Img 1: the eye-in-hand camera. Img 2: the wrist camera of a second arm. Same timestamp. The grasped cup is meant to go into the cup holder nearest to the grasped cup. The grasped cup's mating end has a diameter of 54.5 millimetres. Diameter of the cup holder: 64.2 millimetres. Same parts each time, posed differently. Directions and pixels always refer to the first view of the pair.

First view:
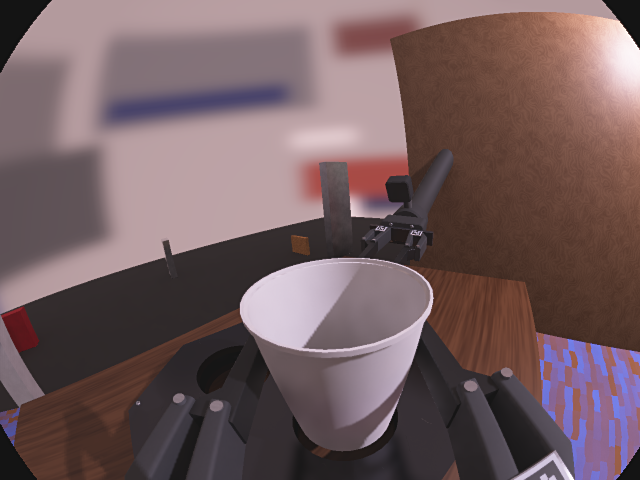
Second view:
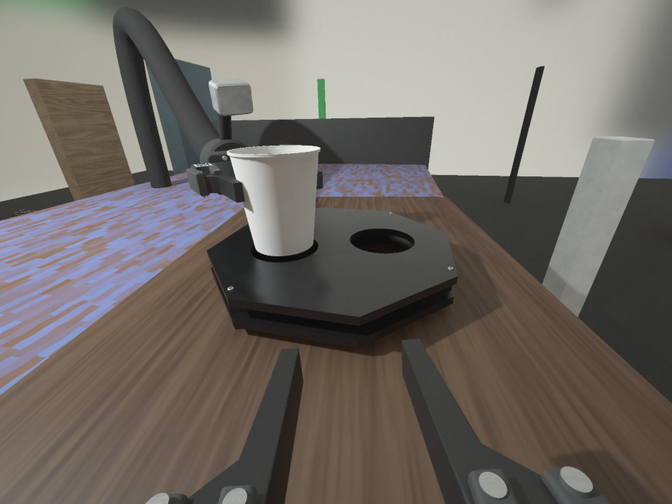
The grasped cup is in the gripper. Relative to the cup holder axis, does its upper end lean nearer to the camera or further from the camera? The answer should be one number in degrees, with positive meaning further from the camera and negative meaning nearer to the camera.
0
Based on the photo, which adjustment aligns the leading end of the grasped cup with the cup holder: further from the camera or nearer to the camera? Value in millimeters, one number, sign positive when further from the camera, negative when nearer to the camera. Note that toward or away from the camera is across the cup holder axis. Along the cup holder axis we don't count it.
0
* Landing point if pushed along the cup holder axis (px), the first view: x=345, y=415
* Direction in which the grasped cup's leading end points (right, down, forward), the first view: [0.09, 0.96, 0.27]

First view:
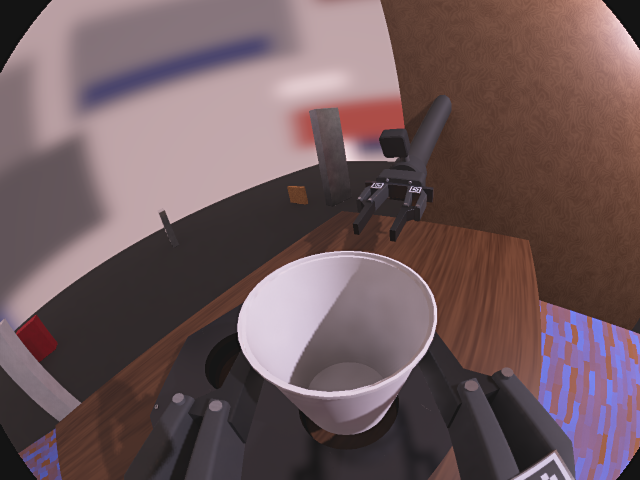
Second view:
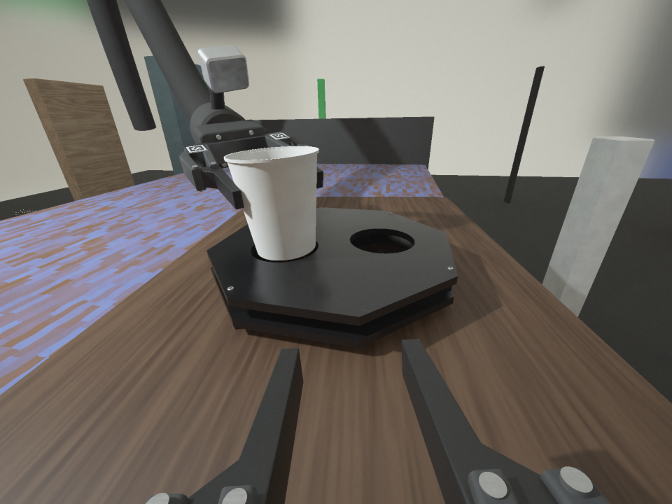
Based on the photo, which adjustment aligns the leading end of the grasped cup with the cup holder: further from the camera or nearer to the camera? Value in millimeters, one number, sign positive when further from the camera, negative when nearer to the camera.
-4
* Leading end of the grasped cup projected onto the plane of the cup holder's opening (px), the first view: x=347, y=397
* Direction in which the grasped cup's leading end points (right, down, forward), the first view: [0.12, 0.87, 0.49]

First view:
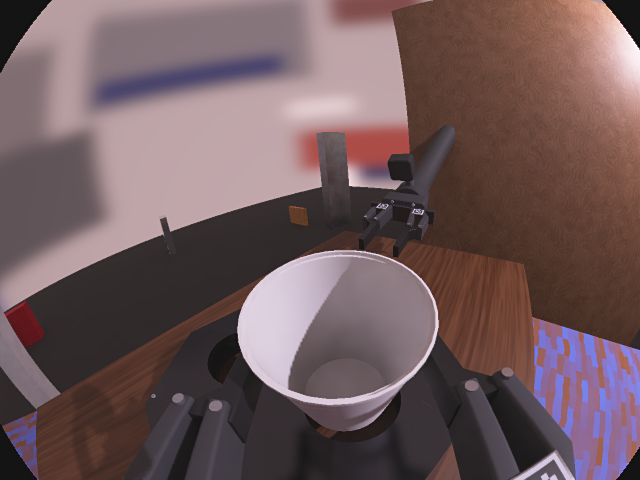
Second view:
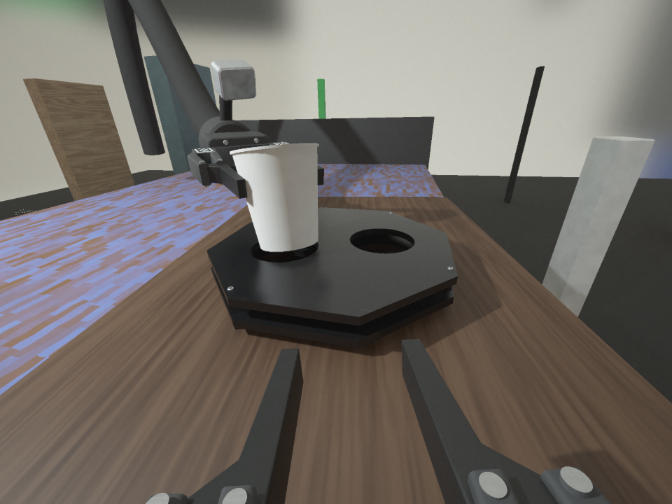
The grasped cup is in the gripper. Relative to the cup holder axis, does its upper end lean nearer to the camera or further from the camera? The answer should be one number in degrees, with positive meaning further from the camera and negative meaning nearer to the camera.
-9
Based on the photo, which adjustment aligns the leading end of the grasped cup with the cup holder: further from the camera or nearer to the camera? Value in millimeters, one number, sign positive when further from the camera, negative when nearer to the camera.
-3
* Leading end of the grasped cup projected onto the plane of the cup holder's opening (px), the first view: x=345, y=395
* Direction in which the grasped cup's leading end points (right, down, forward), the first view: [0.10, 0.84, 0.53]

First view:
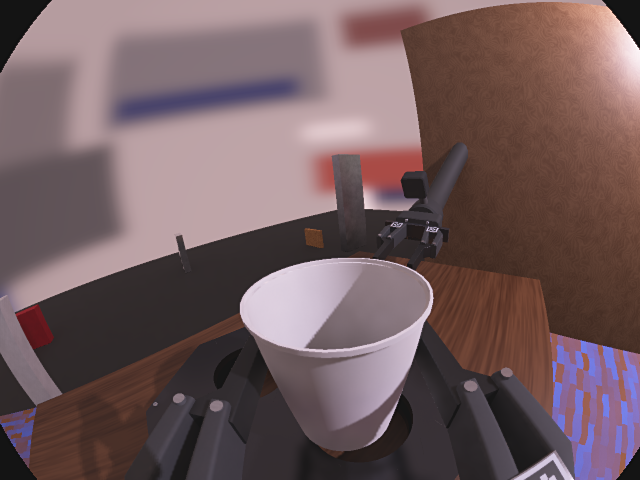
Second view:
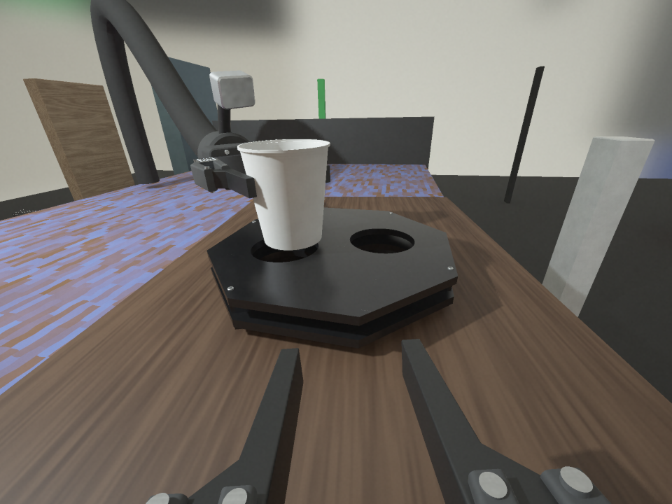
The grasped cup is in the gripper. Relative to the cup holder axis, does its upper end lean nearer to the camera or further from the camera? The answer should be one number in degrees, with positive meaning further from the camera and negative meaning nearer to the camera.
2
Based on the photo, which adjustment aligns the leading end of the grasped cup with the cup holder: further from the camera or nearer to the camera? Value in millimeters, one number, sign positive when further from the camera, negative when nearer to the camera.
0
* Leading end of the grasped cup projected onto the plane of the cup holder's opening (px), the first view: x=345, y=418
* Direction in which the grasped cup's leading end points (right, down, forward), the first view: [0.09, 0.96, 0.27]
